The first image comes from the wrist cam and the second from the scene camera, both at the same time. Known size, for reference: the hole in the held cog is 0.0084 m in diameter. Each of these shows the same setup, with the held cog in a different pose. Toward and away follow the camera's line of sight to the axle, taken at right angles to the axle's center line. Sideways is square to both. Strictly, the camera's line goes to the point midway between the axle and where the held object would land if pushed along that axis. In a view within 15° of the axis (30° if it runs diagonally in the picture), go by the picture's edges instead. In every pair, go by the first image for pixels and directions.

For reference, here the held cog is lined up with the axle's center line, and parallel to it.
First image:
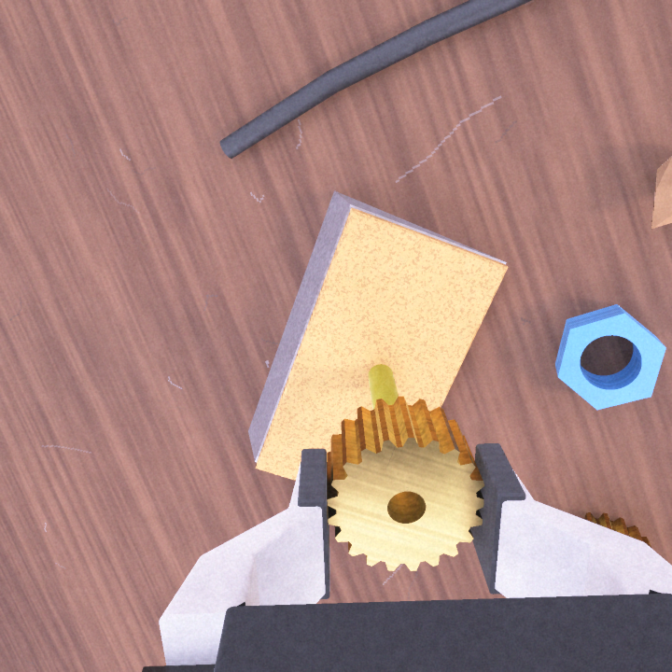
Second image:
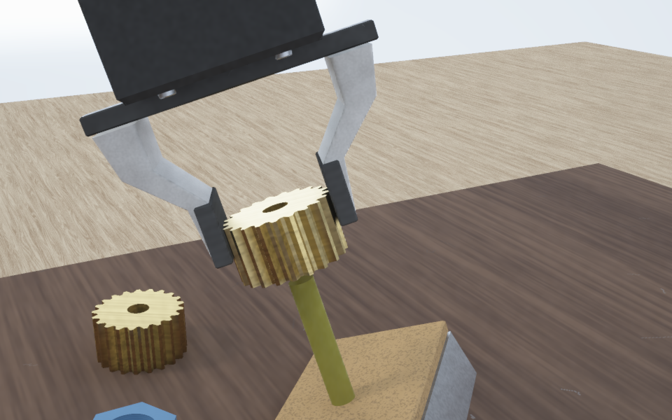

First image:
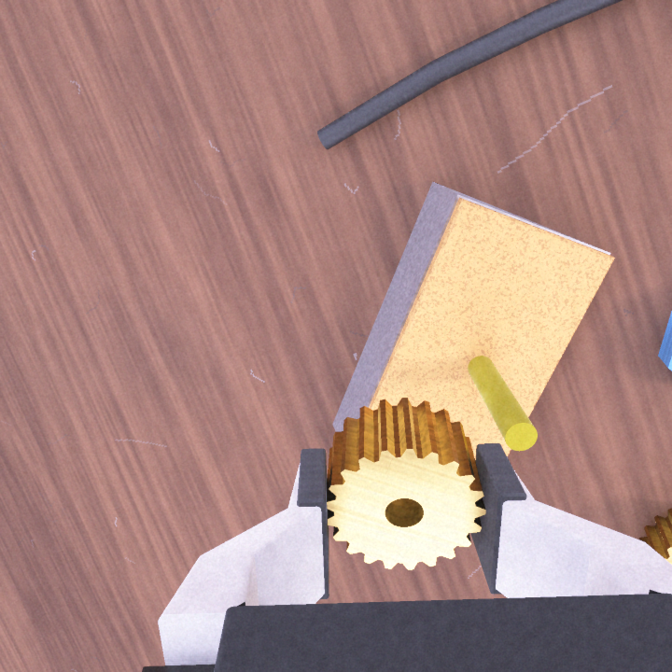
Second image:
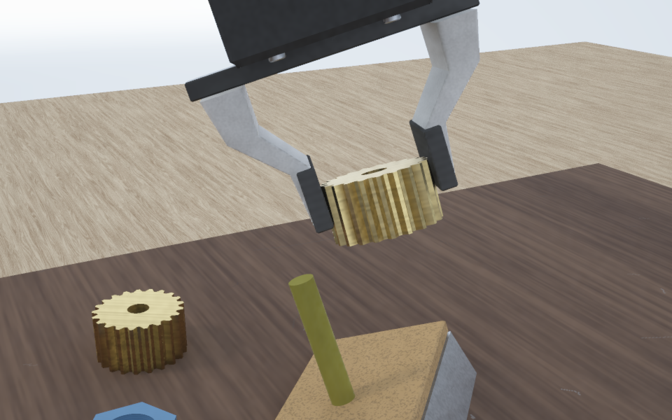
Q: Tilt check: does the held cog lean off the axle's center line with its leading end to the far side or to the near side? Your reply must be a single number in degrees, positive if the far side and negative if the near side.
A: -5
